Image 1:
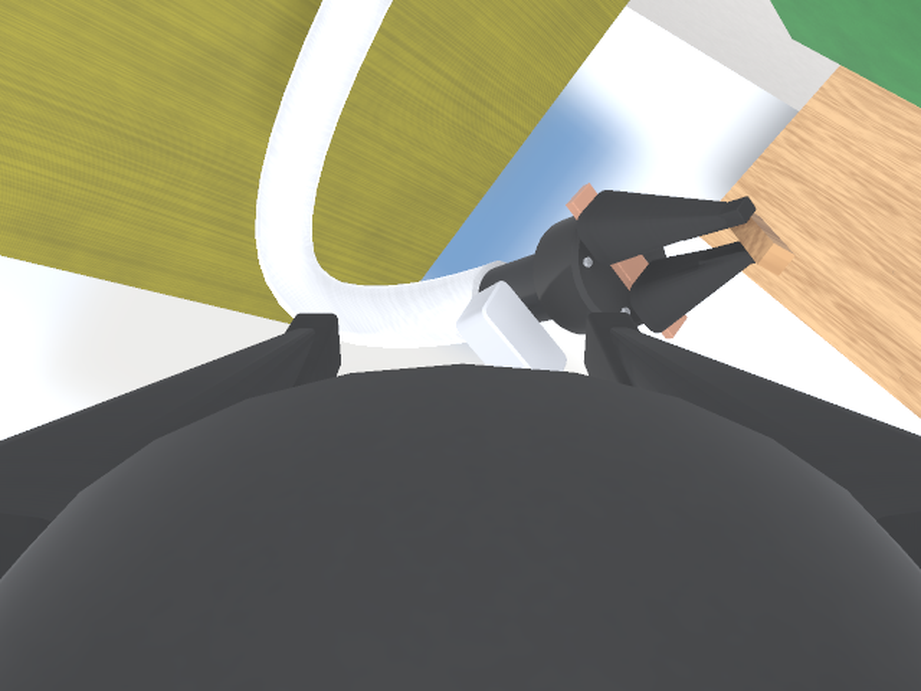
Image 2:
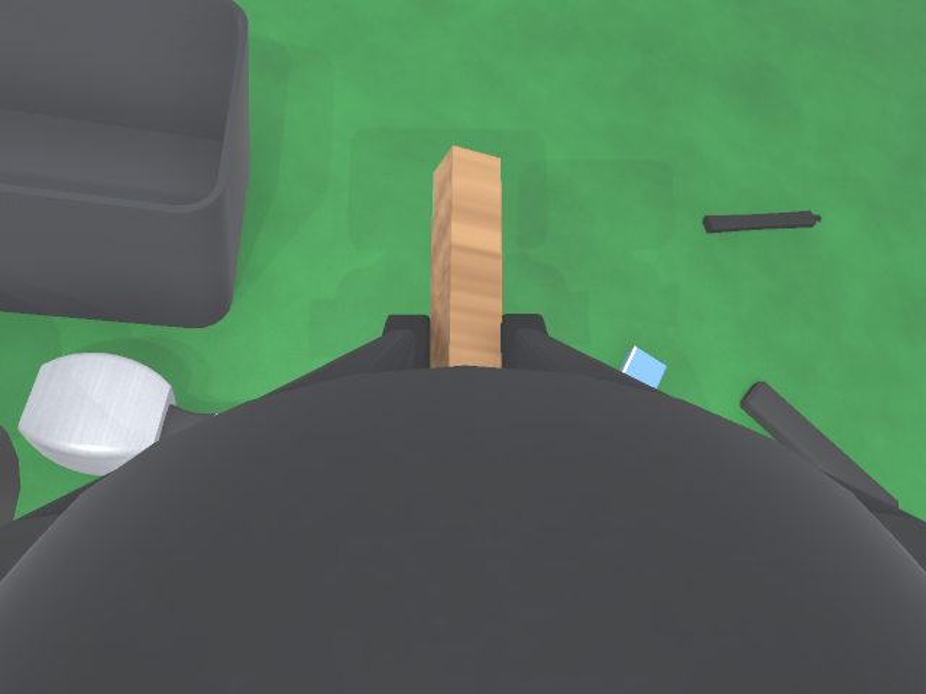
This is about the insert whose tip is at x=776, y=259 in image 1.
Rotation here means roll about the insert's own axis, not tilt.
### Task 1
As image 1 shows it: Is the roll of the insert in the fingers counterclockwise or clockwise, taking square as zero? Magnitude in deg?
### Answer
24° counterclockwise
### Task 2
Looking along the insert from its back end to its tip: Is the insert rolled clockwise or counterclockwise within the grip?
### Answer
clockwise
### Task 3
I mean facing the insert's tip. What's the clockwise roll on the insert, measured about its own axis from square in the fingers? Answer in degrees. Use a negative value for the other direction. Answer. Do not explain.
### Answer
-24
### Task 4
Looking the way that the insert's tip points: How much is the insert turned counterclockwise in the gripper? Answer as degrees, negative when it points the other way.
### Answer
-24
